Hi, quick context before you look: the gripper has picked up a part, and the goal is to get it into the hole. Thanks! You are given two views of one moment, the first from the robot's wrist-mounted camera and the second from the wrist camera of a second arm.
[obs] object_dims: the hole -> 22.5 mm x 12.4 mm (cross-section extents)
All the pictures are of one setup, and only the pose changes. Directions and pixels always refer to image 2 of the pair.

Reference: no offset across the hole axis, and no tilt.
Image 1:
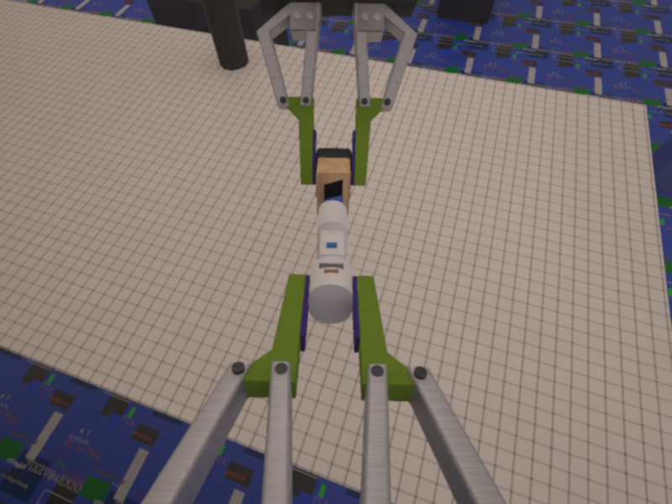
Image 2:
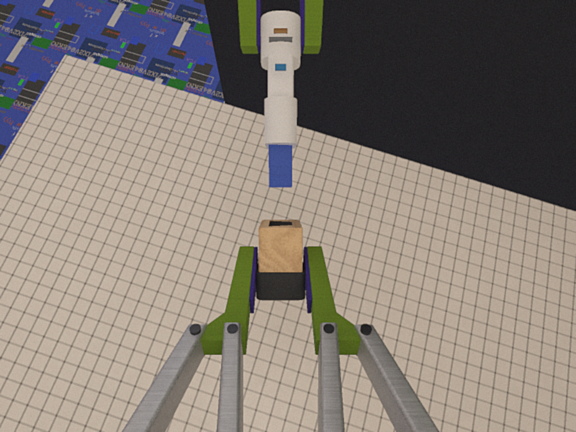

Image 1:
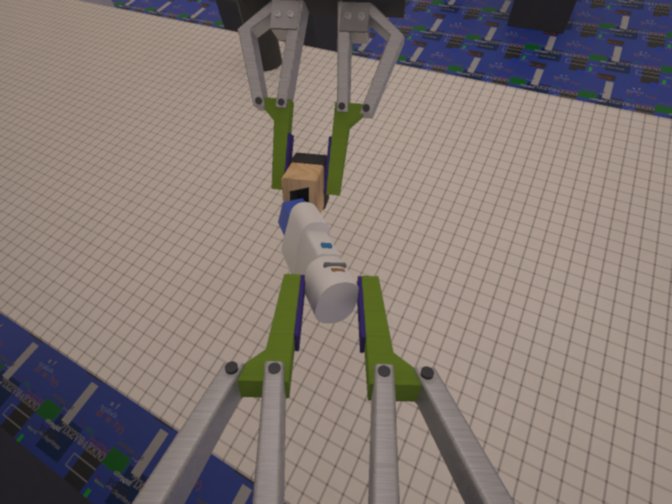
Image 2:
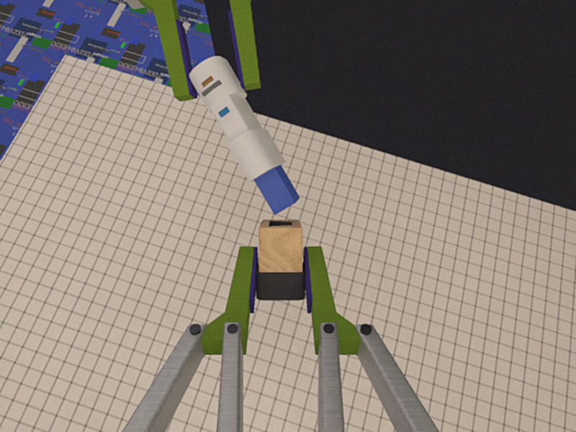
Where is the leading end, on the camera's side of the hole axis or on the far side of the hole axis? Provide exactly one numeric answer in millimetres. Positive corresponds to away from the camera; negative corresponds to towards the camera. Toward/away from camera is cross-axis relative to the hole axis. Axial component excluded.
2.6
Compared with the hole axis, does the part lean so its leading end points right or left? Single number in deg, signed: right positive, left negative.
30
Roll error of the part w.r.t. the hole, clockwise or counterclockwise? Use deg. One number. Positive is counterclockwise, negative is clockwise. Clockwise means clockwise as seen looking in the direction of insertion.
-16
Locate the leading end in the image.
[288, 205]
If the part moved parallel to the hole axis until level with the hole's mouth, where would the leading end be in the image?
[288, 222]
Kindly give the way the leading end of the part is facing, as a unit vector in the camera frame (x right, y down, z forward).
[0.51, 0.86, 0.09]
